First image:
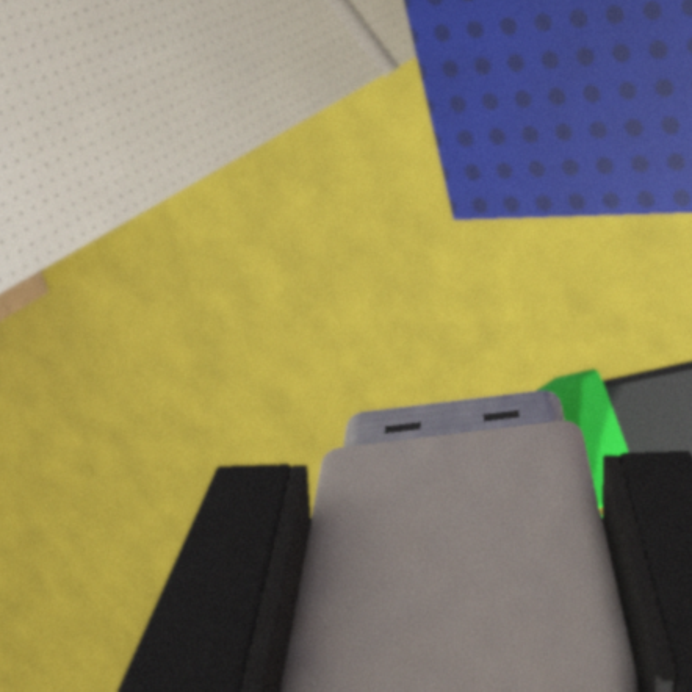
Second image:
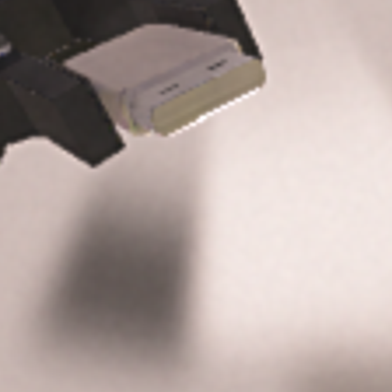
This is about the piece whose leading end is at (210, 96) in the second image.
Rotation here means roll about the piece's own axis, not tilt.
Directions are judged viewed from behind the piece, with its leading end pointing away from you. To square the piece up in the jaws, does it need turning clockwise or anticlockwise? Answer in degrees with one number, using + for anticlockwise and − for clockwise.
-6

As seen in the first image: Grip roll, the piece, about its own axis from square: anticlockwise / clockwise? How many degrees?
Anticlockwise, 6°

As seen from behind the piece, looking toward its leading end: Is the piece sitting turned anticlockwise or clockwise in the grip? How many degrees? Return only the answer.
Anticlockwise, 6°

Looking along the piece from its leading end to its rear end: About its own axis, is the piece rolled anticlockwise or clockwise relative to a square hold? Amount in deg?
Clockwise, 6°
